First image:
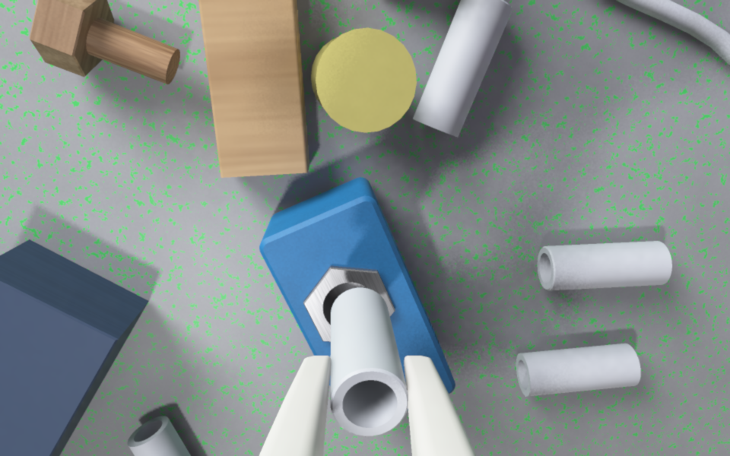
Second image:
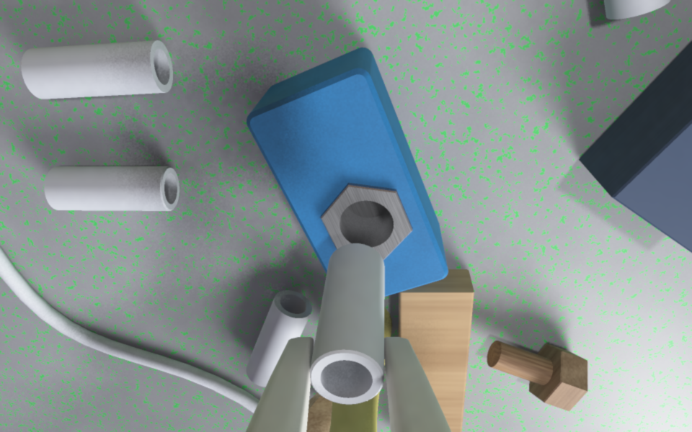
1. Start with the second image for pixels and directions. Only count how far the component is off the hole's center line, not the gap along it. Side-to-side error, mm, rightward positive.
-2.2 mm

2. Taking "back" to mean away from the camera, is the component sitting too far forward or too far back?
too far back

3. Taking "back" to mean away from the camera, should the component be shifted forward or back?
forward
